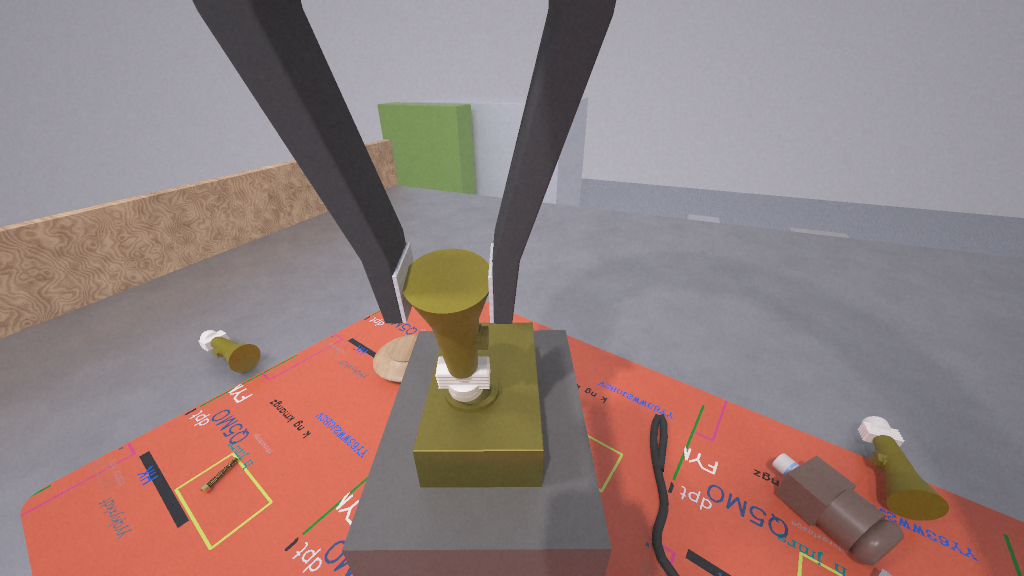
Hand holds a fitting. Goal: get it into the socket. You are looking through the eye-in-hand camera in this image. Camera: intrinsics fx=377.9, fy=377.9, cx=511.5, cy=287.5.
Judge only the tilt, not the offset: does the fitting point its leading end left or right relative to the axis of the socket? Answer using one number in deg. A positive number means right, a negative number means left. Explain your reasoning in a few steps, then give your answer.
Leading end at (466,386)
50 mm back along its center line: (454,317)
If it were straight, that would be at (457,291)
The difference has a component of 4.8 px left
At about 2.7 px/mm, that's 4.8 / 2.7 = 1.8 mm
Its tail end leans asin(1.8 / 50) = 2° that way, so its leading end points right
Final answer: +2
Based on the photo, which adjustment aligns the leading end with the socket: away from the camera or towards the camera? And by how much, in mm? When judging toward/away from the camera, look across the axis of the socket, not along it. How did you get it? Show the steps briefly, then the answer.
Leading end at (466,386), socket at (471,388)
Gap along the axis ≈ 7.6 mm
Pushed straight in, it lands at (467,398)
Its miss has a component of 9.5 px towards the camera
Scale that way ≈ 1.55 px/mm
Offset = 9.5 / 1.55 = 6.1 mm
Final answer: Away, 6.1 mm
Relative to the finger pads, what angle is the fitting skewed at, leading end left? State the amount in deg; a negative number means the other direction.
0
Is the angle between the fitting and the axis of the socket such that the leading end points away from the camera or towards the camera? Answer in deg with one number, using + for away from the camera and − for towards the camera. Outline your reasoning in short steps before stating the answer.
Leading end at (466,386)
50 mm back along its center line: (454,317)
If it were straight, that would be at (457,291)
The difference has a component of 20.3 px towards the camera
At about 1.41 px/mm, that's 20.3 / 1.41 = 14.4 mm
Its tail end leans asin(14.4 / 50) = 17° that way, so its leading end points away from the camera
Final answer: +17
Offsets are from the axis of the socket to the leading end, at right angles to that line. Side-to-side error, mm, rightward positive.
-2.5 mm
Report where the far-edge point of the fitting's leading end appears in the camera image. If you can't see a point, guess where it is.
(464,371)
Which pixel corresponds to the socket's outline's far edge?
(470,375)
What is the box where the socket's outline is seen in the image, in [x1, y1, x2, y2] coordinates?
[453, 375, 490, 402]
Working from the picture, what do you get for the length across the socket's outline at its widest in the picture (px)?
37 px
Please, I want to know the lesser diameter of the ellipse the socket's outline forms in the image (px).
27 px
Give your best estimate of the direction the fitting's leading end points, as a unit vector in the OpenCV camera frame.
[0.00, 0.68, 0.73]
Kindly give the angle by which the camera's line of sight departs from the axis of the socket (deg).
46°
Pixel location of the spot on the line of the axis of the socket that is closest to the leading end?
(470,376)
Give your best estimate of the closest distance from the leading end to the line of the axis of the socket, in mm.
6.6 mm
